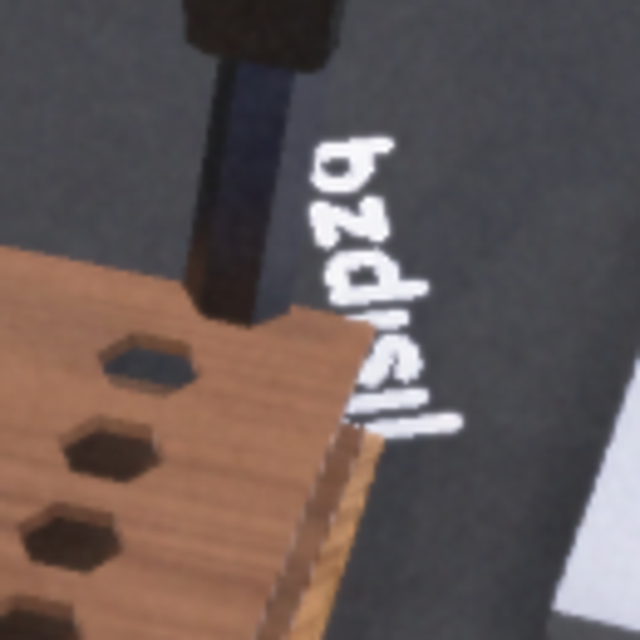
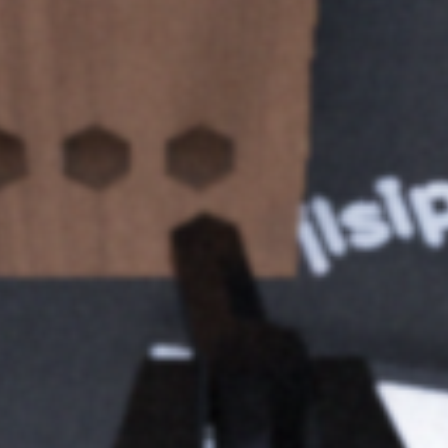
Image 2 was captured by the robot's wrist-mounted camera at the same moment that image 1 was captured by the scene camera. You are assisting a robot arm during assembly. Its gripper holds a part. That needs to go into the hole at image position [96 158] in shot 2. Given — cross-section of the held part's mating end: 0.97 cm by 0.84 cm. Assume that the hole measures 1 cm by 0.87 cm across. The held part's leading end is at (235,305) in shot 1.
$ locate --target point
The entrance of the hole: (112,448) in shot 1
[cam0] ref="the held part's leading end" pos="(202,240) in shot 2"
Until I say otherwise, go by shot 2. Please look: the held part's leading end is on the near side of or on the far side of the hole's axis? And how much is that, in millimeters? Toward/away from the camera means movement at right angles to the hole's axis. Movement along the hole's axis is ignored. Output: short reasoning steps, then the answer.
Shot 2: leading end at (202,240), hole at (96,158)
Shot 1: leading end at (235,305), hole at (112,448)
Let g be the gap along the axis, d the offset away from shot 2's camera, and s the offset to the right in shot 2
s ≈ 13.7 mm
In shot 2 it looks 8.2 mm out along the axis: 0.49 g + 0.87 d - 0.08 s = 8.2
In shot 1 it looks 12.9 mm out along the axis: 0.8 g - 0.18 d + 0.58 s = 12.9
Solving: g = 7.6 mm, d = 6.4 mm
=> Far side, 6.4 mm

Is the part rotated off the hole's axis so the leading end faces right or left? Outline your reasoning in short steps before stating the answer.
Leading end at (202,240)
30 mm back along its center line: (247,406)
If it were straight, that would be at (205,396)
The difference has a component of 43.7 px right
At about 9.69 px/mm, that's 43.7 / 9.69 = 4.5 mm
Its tail end leans asin(4.5 / 30) = 9° that way, so its leading end points left
=> Left

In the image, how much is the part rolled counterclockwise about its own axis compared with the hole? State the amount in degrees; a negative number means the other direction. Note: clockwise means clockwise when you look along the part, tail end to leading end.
0

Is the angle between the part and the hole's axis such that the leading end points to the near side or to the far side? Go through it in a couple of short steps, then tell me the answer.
Leading end at (202,240)
30 mm back along its center line: (247,406)
If it were straight, that would be at (205,396)
The difference has a component of 9.8 px to the far side
At about 7.39 px/mm, that's 9.8 / 7.39 = 1.3 mm
Its tail end leans asin(1.3 / 30) = 2° that way, so its leading end points to the near side
=> Near side
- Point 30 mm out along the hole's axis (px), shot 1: (127,151)
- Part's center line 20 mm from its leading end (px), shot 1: (270,93)
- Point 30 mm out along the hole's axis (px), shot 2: (78,296)
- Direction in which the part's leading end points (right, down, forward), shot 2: [-0.15, -0.62, 0.77]
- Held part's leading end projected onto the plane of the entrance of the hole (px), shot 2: (202,207)
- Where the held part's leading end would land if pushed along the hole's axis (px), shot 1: (229,378)

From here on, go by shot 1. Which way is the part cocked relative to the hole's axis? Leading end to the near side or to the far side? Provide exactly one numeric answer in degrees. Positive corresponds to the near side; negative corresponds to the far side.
8
